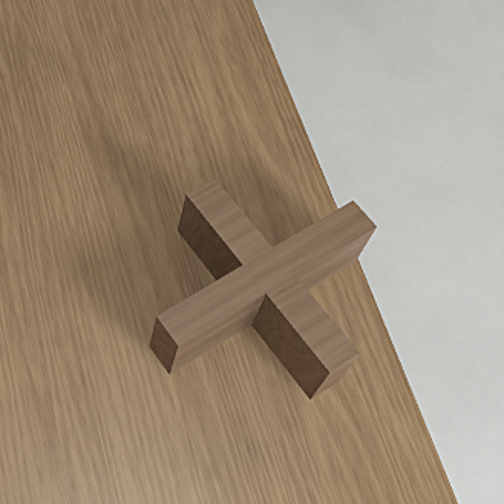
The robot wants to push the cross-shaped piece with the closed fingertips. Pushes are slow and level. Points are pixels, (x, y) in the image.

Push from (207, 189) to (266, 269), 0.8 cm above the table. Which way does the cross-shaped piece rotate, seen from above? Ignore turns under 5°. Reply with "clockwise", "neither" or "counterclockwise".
neither
